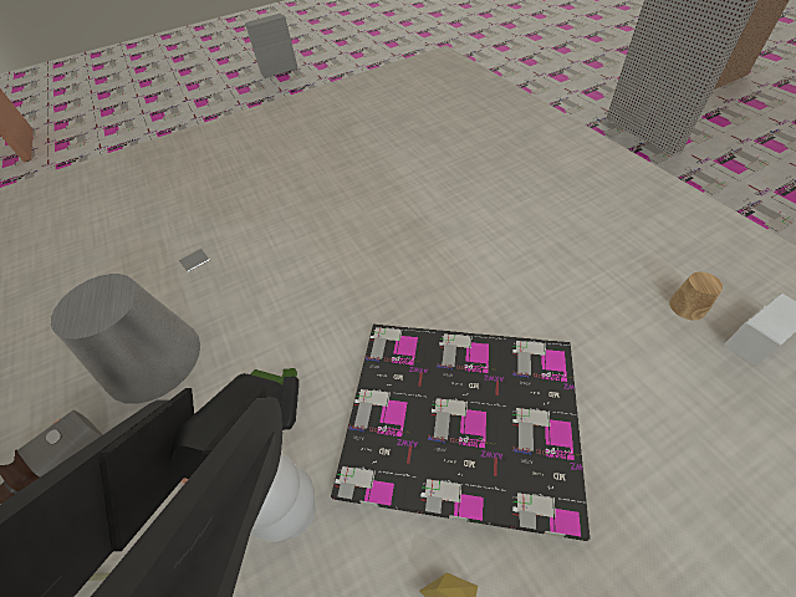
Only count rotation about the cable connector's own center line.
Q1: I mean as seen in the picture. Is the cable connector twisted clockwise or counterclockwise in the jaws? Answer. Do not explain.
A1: clockwise

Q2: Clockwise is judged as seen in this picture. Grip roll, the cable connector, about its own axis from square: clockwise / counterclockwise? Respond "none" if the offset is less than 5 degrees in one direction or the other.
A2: clockwise
